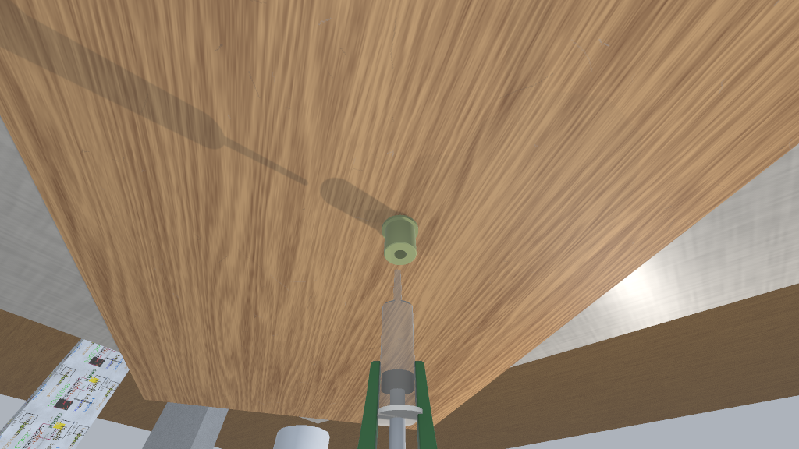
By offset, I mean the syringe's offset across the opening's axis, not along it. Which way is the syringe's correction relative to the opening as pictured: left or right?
Right
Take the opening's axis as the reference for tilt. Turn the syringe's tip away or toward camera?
away
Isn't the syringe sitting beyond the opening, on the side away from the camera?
Yes
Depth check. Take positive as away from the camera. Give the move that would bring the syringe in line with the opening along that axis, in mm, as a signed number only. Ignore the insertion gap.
-4
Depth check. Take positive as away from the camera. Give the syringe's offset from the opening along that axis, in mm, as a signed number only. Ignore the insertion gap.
+4
